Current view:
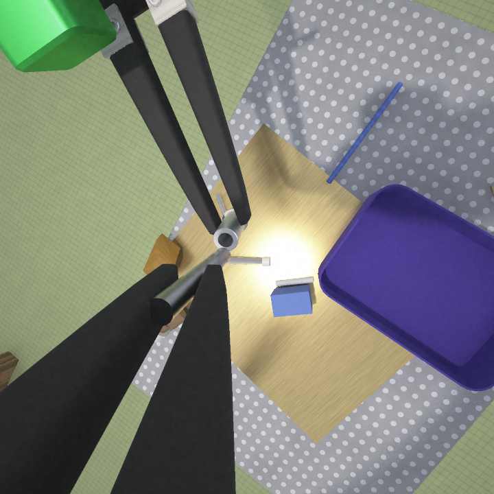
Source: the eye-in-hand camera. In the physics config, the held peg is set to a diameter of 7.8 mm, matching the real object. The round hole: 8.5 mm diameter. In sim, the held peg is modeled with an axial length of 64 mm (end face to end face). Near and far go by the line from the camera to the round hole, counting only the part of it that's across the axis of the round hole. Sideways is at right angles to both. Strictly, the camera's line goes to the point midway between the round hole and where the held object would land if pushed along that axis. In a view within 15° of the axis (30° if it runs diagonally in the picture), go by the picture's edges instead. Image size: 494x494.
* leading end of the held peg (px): [223, 255]
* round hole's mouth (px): [225, 240]
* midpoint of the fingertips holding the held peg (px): [192, 281]
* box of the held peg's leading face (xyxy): [215, 247, 230, 263]
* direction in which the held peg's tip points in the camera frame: [0.18, -0.20, 0.96]
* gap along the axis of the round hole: 16.7 mm
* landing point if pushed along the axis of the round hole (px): [229, 241]
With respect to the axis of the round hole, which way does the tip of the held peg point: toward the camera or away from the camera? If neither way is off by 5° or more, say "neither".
away
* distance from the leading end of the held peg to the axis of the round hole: 2.3 mm
